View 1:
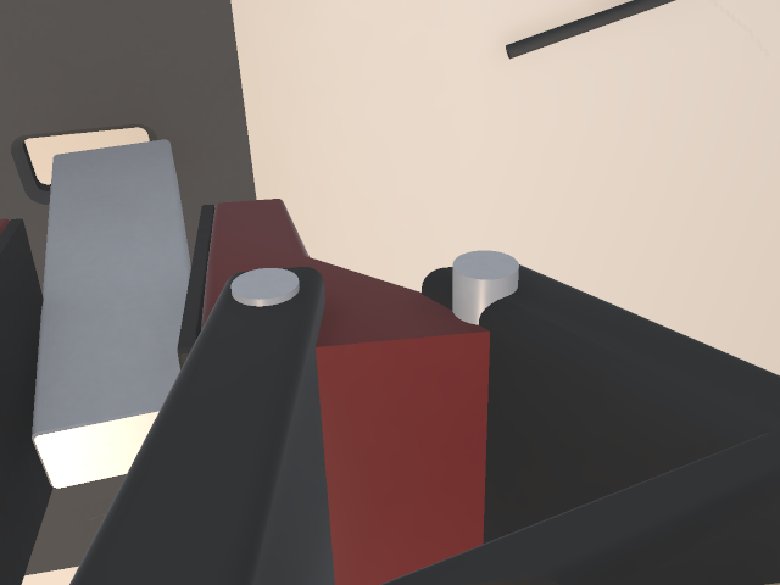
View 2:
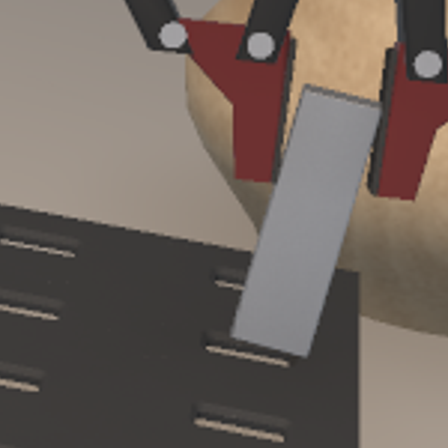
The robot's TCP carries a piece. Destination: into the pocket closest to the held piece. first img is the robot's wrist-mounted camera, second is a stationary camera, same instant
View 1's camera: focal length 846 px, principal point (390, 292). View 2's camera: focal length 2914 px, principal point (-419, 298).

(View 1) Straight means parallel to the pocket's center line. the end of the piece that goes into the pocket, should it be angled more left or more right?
right

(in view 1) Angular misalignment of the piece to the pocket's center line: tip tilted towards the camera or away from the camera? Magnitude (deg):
6° away

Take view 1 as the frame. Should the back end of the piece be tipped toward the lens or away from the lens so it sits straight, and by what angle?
Away from the lens, 6°

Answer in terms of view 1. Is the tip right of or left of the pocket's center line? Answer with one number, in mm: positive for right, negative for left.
3
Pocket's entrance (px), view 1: (91, 165)
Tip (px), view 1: (117, 170)
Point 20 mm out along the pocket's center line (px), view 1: (80, 267)
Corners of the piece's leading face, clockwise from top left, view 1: (51, 154), (169, 137), (178, 185), (66, 202)
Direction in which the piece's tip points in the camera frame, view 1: [-0.27, -0.59, 0.76]
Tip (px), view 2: (269, 342)
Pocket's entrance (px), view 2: (249, 347)
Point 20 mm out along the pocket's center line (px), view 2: (271, 246)
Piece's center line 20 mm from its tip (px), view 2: (300, 240)
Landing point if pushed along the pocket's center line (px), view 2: (267, 351)
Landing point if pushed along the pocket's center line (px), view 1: (117, 162)
